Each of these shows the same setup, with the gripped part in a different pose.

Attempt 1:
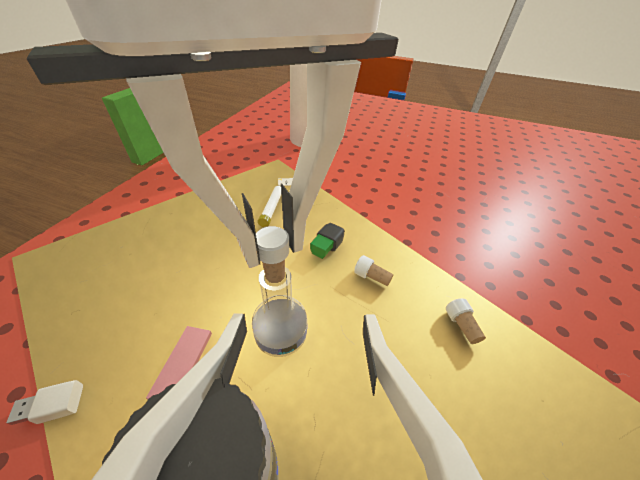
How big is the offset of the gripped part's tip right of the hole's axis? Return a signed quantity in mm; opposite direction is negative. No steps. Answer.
0.0
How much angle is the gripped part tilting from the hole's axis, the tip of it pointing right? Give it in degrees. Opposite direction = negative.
0.0
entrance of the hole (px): x=275, y=277

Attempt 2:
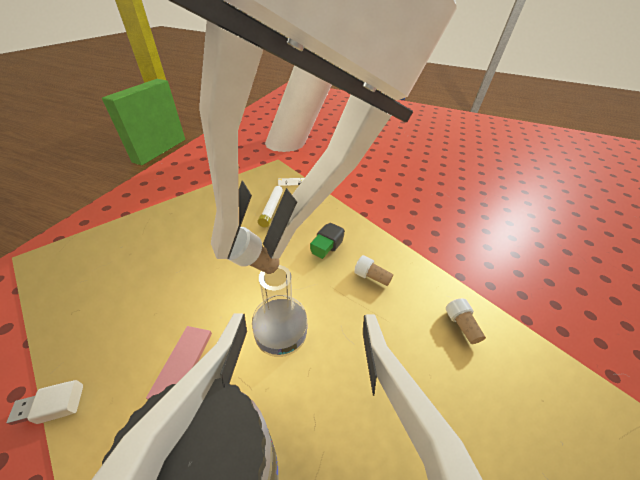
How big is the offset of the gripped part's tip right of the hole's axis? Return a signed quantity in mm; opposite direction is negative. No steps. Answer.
-1.6
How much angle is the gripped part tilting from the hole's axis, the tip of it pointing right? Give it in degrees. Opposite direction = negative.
32.0
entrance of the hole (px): x=275, y=277

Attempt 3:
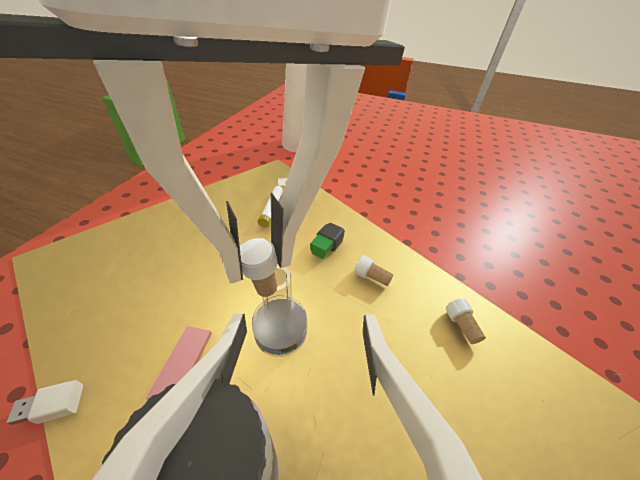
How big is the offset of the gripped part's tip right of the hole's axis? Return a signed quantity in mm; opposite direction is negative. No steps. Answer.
-5.5
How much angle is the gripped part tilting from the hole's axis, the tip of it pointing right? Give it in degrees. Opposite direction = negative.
5.3
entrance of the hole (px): x=275, y=277

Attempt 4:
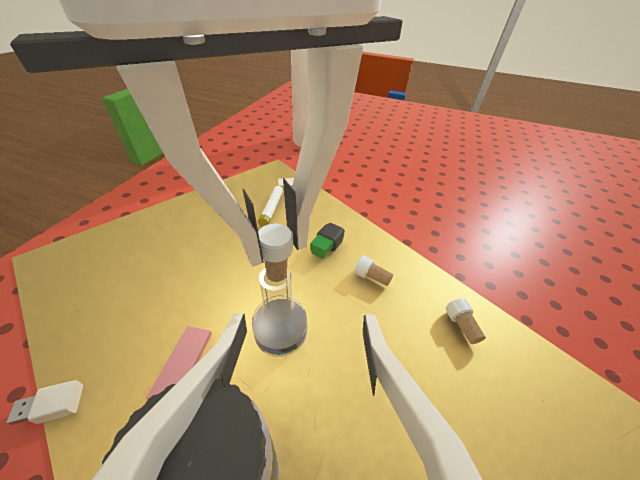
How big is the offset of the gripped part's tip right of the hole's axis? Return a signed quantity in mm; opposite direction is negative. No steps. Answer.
0.9
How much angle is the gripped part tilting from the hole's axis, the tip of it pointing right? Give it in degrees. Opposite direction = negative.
-2.0
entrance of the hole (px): x=275, y=277

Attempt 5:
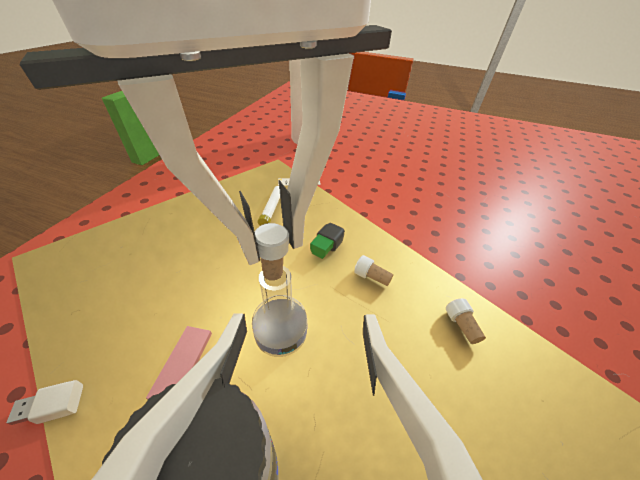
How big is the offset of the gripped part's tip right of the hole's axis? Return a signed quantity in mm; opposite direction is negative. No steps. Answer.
-1.2
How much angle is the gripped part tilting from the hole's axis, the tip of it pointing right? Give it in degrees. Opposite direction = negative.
-2.9
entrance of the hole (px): x=275, y=277

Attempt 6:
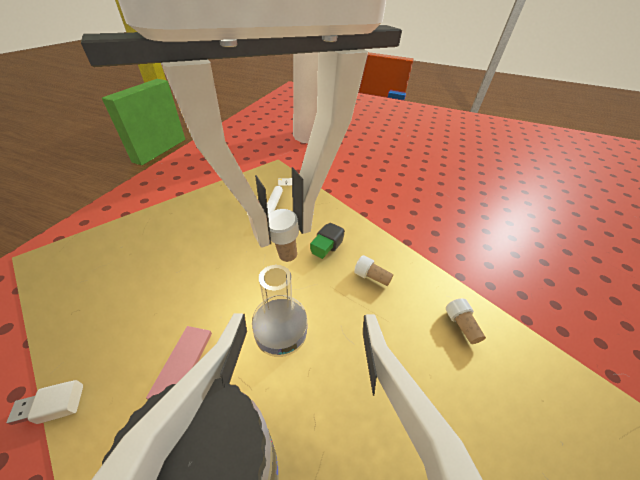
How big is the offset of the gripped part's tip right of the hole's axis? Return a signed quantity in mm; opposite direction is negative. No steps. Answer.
8.7
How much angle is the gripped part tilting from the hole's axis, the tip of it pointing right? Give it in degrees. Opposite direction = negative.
6.0
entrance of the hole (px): x=275, y=277

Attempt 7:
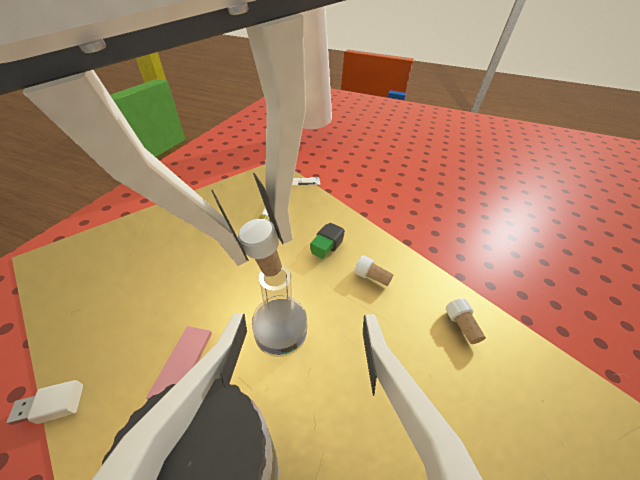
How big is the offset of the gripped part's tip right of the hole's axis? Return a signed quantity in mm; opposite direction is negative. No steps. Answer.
-1.5
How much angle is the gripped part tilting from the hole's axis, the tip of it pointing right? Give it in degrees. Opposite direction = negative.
10.2
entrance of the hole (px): x=275, y=277

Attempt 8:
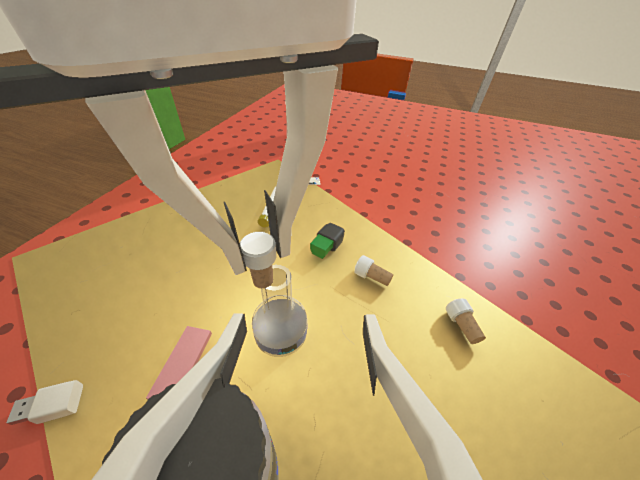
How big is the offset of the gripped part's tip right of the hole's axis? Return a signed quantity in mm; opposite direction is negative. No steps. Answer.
-7.2
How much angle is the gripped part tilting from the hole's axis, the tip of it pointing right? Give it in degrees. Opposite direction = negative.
0.0
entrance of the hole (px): x=275, y=277
